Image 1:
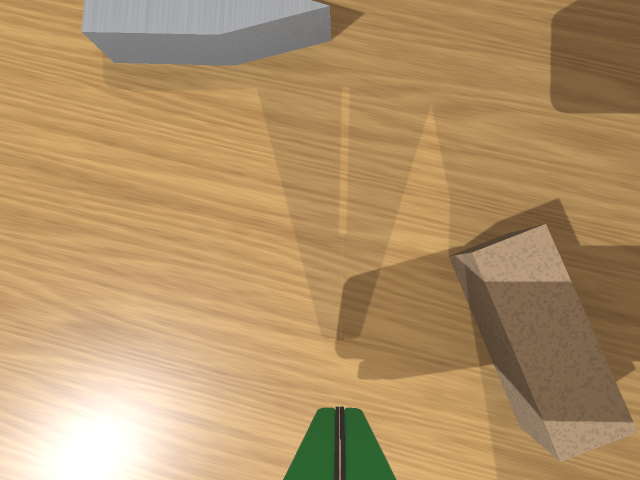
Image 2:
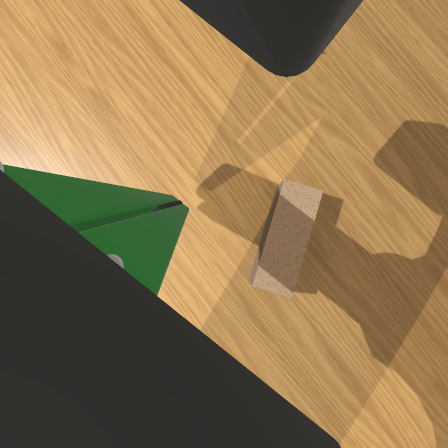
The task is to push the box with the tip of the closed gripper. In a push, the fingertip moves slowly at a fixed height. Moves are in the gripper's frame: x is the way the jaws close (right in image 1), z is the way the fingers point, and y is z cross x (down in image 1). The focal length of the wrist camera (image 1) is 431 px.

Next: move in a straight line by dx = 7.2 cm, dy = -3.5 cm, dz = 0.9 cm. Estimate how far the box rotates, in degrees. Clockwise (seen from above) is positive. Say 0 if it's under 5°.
47

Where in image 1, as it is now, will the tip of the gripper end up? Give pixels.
[587, 287]

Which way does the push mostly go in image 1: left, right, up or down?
right

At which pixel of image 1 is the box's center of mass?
[531, 333]

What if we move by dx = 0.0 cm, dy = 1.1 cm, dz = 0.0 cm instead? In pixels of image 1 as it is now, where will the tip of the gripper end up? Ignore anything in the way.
[339, 448]
